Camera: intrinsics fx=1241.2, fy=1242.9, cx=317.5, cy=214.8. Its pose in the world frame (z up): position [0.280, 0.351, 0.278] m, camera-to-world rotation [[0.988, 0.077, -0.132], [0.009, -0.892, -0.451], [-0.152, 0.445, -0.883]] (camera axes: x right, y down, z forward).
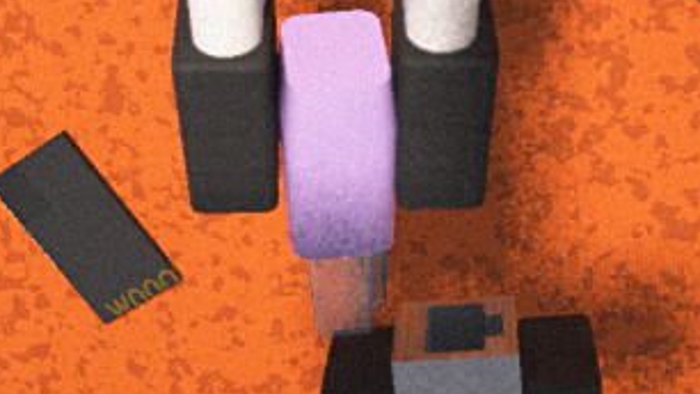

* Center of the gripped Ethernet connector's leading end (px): (339, 299)
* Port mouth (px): (455, 327)
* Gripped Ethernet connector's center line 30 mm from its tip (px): (335, 117)
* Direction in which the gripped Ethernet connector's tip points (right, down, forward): [0.02, 0.69, 0.73]
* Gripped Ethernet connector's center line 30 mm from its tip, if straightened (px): (306, 63)
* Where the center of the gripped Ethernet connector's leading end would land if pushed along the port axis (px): (343, 331)

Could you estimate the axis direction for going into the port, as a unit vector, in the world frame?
[0.15, -0.99, 0.06]

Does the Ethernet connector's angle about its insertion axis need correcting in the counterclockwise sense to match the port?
No.

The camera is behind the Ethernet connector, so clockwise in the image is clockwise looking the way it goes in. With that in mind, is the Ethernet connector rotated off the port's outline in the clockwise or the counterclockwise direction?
It's rotated off in the counterclockwise direction.

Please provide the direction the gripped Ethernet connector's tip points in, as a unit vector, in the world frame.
[-0.02, -0.94, -0.34]

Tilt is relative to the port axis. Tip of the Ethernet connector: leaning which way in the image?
Left

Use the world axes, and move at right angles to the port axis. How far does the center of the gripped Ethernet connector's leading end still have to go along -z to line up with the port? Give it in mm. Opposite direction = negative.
0.0

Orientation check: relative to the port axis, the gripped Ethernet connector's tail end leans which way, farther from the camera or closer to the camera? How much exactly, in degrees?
Closer, 24°
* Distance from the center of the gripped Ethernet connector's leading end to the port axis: 13.8 mm
